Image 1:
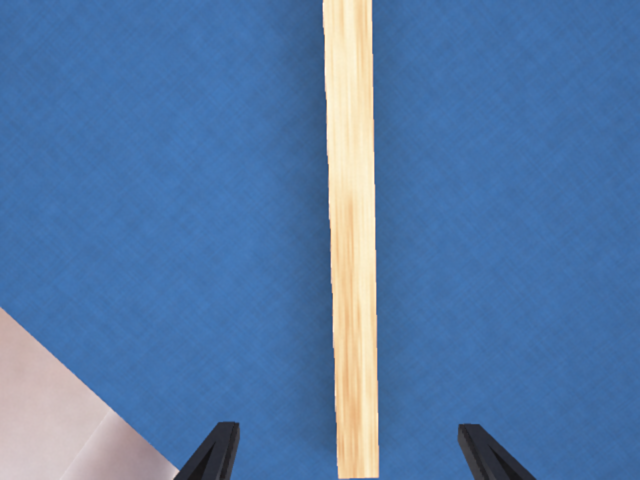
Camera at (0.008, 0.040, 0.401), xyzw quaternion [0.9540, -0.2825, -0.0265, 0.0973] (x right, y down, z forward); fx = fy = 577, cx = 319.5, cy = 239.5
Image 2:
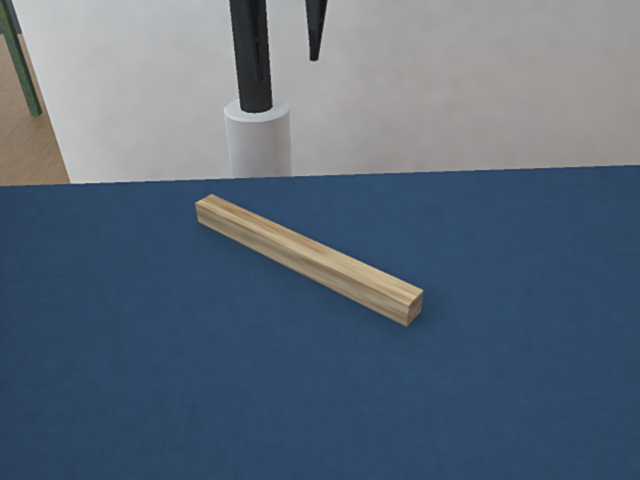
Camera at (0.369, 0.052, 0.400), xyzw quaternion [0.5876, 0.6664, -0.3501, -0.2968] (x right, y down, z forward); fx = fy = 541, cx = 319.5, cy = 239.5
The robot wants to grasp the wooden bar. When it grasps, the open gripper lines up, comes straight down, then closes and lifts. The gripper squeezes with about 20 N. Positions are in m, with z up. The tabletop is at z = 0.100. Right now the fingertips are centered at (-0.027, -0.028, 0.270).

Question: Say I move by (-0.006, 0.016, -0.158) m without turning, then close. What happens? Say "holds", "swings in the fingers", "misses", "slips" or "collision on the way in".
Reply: collision on the way in
